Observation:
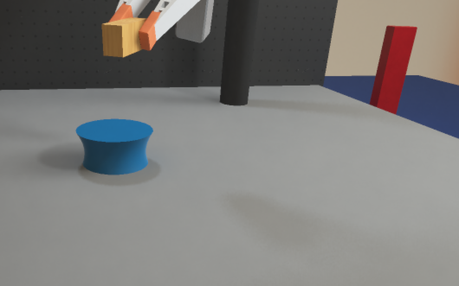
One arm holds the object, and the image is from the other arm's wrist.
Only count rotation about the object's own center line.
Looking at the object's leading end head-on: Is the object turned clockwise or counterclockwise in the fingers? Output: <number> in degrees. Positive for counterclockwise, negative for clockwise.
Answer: 9

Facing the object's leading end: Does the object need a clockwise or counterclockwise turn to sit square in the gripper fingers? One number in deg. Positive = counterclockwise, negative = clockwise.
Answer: -9

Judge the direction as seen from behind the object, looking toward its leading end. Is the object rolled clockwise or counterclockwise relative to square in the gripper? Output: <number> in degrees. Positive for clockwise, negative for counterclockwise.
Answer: 9
